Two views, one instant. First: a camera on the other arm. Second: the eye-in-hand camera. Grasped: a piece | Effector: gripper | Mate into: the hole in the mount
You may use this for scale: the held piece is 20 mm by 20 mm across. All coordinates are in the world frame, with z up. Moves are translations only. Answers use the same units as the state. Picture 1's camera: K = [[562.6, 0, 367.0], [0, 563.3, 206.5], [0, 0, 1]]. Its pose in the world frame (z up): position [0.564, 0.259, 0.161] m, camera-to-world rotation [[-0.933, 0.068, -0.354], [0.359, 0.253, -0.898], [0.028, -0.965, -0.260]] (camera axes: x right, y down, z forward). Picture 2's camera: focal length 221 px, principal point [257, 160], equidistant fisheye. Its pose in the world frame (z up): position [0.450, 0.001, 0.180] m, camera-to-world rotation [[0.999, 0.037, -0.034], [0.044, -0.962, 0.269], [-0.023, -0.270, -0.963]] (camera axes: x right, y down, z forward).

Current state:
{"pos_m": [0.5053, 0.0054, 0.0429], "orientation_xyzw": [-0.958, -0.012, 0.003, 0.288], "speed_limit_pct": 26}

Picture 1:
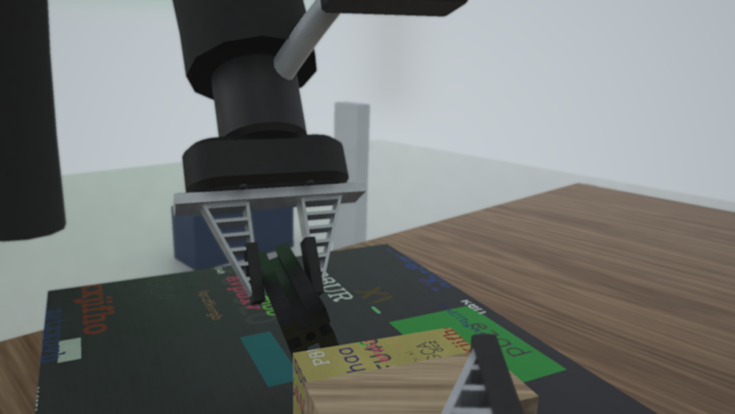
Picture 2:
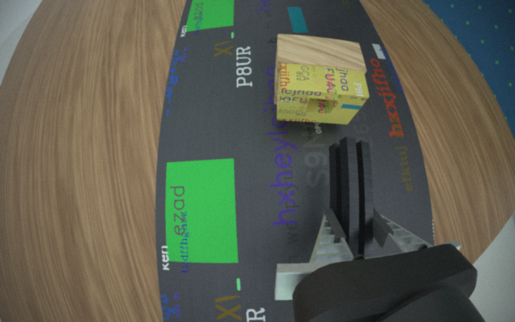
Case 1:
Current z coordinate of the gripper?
0.0429
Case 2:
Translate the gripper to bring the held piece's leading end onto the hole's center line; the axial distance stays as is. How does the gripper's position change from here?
[-0.0172, 0.0000, -0.0044]
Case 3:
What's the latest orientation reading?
[-0.958, -0.012, 0.003, 0.288]
